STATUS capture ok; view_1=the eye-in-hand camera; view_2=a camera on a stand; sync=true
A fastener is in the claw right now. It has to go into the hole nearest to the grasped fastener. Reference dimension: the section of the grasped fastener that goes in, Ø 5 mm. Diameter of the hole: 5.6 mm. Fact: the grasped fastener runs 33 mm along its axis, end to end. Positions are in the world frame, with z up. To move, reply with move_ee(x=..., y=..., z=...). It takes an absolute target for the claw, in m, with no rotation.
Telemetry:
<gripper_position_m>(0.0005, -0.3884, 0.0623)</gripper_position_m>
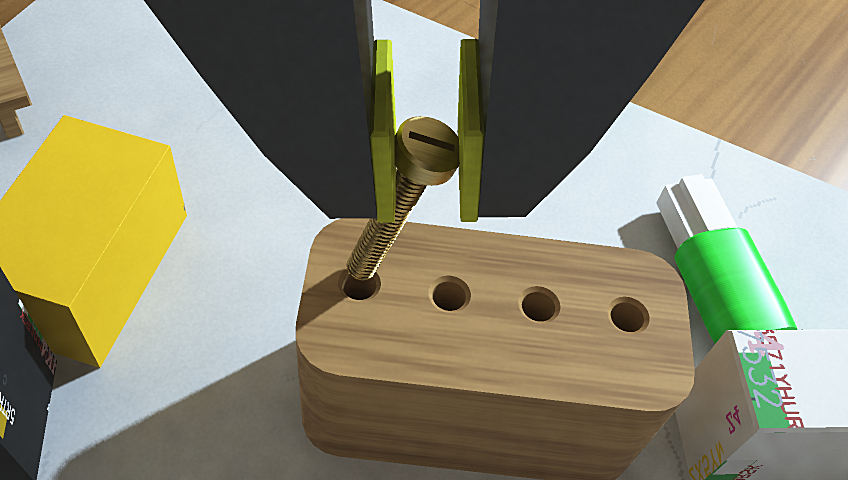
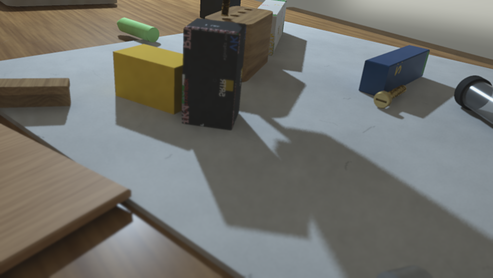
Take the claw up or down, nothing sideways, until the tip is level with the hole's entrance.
move_ee(x=0.0005, y=-0.3884, z=0.0606)

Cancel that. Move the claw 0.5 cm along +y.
move_ee(x=0.0005, y=-0.3834, z=0.0623)
